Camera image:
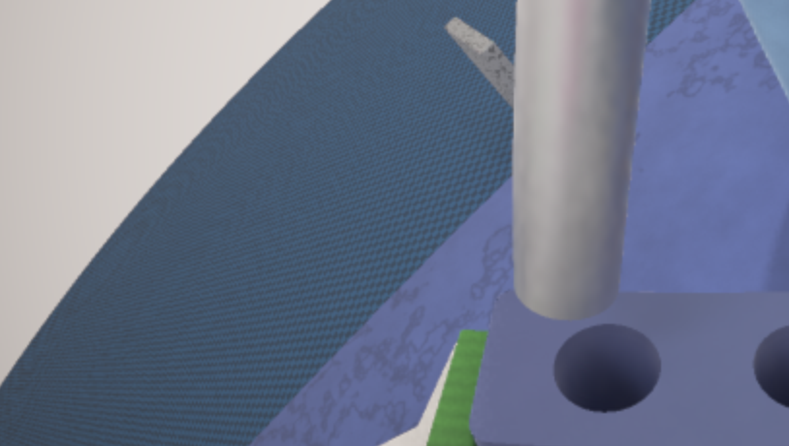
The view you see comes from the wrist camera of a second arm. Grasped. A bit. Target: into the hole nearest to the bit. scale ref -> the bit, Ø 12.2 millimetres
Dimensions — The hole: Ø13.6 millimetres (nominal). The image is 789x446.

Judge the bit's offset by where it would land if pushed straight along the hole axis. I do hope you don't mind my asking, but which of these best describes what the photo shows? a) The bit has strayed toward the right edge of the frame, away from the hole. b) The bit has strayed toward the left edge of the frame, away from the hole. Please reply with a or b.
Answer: b

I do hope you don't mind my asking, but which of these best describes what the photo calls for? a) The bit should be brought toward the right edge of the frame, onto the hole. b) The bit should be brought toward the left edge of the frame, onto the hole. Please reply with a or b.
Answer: a

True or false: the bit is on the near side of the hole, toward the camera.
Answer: False

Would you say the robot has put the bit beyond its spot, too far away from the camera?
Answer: Yes

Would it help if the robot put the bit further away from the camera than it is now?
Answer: No

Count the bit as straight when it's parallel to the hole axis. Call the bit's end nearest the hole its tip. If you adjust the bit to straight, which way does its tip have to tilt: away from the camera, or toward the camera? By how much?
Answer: Away from the camera, 7 degrees

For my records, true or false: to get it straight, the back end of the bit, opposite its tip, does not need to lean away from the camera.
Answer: True

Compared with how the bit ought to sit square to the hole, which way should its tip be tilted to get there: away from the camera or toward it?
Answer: Away from the camera

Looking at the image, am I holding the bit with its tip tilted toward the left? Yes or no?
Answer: Yes
